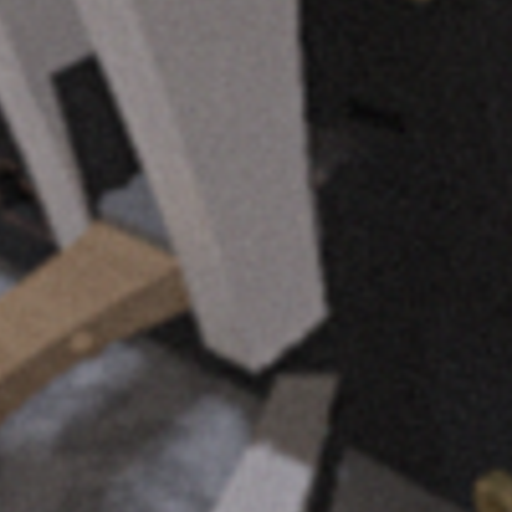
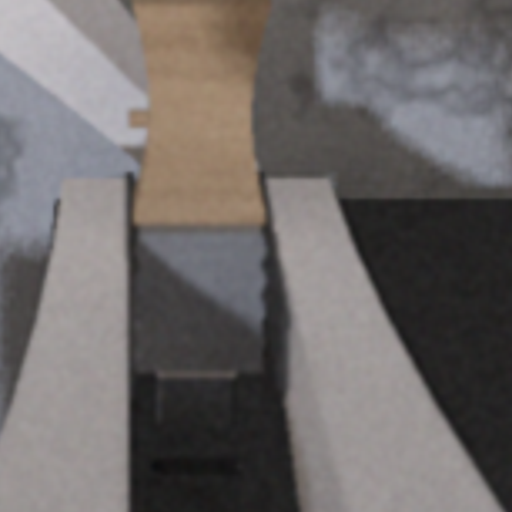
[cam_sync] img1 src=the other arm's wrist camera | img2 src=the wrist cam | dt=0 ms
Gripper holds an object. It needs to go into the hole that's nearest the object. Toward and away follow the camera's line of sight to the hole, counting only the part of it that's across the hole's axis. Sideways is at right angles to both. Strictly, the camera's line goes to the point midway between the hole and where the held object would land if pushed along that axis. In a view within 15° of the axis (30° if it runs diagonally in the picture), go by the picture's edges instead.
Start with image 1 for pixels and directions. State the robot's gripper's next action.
It's lined up and straight, so guide it straight in.
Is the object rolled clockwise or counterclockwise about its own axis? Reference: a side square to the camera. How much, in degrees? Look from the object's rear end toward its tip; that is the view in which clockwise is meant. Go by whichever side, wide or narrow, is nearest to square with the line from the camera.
34.2° clockwise
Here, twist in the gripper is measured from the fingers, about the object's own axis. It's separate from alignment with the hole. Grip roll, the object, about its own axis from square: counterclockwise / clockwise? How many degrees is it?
0.0°
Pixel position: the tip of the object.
(338, 138)
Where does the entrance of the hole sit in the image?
(373, 116)
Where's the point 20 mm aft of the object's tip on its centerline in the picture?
(155, 254)
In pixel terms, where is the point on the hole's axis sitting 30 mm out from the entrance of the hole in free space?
(95, 293)
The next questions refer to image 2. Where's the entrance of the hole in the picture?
(195, 465)
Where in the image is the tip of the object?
(195, 423)
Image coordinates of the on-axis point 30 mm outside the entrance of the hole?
(199, 163)
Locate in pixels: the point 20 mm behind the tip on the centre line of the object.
(198, 221)
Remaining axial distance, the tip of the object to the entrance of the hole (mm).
4.4 mm
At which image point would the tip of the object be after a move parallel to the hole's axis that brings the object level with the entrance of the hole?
(195, 465)
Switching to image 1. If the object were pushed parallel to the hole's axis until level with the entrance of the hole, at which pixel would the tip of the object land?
(373, 116)
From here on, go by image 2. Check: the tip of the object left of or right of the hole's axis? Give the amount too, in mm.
0.0 mm
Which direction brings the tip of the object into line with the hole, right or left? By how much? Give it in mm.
0.0 mm
